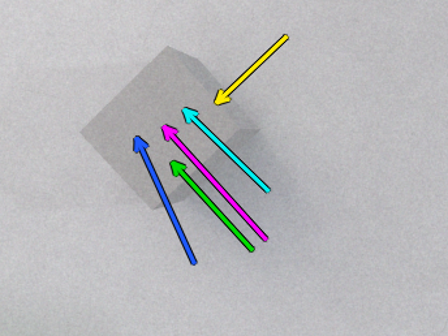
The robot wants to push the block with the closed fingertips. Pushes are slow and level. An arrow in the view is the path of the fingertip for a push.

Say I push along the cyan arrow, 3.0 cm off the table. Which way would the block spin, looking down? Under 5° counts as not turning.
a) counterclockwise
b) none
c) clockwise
a
